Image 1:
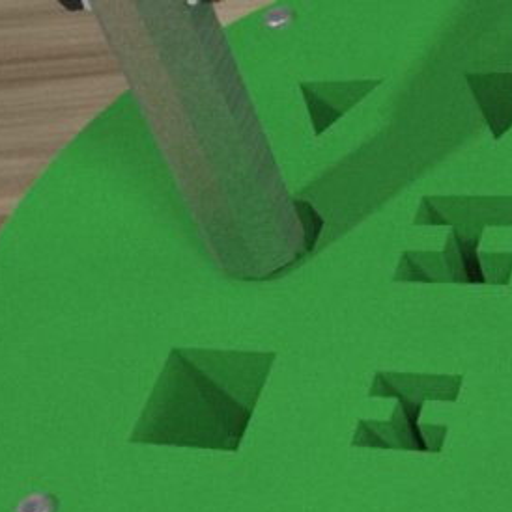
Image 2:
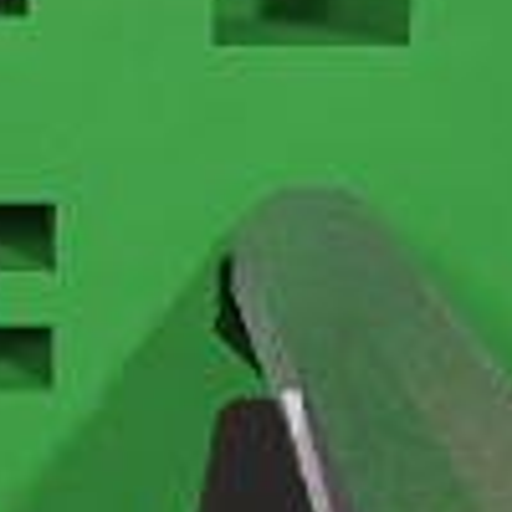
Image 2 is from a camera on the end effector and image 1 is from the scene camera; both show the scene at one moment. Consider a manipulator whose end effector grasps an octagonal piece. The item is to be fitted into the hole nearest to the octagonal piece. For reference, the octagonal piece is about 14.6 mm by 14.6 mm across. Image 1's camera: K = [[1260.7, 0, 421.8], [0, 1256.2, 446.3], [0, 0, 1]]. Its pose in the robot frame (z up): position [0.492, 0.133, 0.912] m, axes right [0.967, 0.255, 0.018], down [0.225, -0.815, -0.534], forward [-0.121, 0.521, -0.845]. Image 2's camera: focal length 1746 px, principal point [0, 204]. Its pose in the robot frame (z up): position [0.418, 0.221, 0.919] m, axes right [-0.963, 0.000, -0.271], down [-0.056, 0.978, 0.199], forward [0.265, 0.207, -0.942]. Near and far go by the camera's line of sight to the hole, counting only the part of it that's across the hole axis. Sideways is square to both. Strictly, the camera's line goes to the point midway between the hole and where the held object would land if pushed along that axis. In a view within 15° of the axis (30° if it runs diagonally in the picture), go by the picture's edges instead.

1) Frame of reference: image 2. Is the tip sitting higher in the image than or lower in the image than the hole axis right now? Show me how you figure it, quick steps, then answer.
Tip at [308, 259], hole at [301, 298]
Gap along the axis ≈ 2.0 mm
Pushed straight in, it lands at [305, 254]
Its miss has a component of 43.9 px up in the image
Scale that way ≈ 9.92 px/mm
Offset = 43.9 / 9.92 = 4.4 mm
Final answer: higher
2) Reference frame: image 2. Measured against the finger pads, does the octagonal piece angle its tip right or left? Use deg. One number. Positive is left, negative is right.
-2
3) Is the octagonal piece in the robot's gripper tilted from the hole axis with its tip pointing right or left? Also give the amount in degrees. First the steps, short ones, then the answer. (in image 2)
Tip at [308, 259]
50 mm back along its center line: [412, 438]
If it were straight, that would be at [435, 432]
The difference has a component of 22.5 px left
At about 14.6 px/mm, that's 22.5 / 14.6 = 1.5 mm
Its tail end leans asin(1.5 / 50) = 2° that way, so its tip points right
Final answer: right, 2°
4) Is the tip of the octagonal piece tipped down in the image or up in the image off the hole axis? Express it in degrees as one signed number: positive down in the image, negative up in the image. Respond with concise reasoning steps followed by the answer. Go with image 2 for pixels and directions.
Tip at [308, 259]
50 mm back along its center line: [412, 438]
If it were straight, that would be at [435, 432]
The difference has a component of 6.0 px down in the image
At about 13.9 px/mm, that's 6.0 / 13.9 = 0.4 mm
Its tail end leans asin(0.4 / 50) = 0° that way
Final answer: 0
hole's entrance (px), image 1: [273, 235]
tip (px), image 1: [259, 246]
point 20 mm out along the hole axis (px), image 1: [230, 145]
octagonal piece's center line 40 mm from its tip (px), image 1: [169, 45]
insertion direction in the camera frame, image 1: [0.24, 0.58, 0.78]
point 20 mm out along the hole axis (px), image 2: [340, 358]
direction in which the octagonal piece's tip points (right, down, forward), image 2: [0.03, -0.22, 0.98]
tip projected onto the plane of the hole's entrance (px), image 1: [263, 254]
